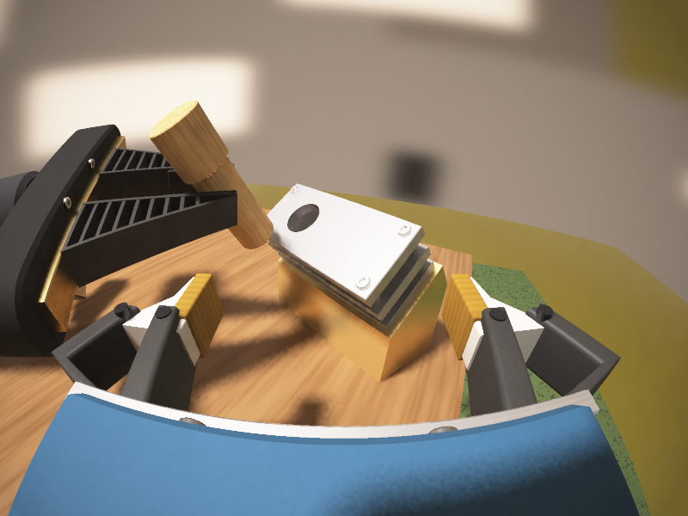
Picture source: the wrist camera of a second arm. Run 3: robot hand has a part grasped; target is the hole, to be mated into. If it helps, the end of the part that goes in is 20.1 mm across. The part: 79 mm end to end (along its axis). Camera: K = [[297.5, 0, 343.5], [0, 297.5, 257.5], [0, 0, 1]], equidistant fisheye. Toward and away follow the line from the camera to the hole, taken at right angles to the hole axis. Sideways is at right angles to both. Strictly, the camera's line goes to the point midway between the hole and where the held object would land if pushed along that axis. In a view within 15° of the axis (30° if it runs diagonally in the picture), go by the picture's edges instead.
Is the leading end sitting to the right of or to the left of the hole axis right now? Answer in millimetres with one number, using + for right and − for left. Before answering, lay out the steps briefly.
Leading end at (258, 236), hole at (303, 217)
Gap along the axis ≈ 7.3 mm
Pushed straight in, it lands at (266, 243)
Its miss has a component of 45.1 px left
Scale that way ≈ 1.82 px/mm
Offset = 45.1 / 1.82 = 24.8 mm
Answer: -24.8

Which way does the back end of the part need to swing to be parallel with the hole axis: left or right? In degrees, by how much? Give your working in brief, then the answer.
Leading end at (258, 236)
50 mm back along its center line: (207, 167)
If it were straight, that would be at (197, 170)
The difference has a component of 10.0 px right
At about 2.24 px/mm, that's 10.0 / 2.24 = 4.5 mm
Its back end leans asin(4.5 / 50) = 5° that way, so its leading end points left
Answer: left, 5°

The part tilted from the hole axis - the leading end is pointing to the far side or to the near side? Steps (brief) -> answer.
If it were straight, the part would be seen about 57° from end-on
It's seen about 50° from end-on
Its back end leans 57 - 50 = 7° to the near side, so its leading end points to the far side
Answer: far side
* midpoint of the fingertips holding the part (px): (235, 192)
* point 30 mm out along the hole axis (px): (273, 178)
